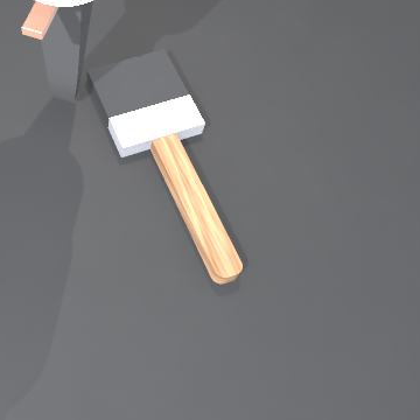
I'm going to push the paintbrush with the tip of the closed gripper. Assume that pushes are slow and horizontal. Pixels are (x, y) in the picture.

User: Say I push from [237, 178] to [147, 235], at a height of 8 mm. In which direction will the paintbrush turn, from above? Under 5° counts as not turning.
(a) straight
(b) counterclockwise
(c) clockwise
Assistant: c
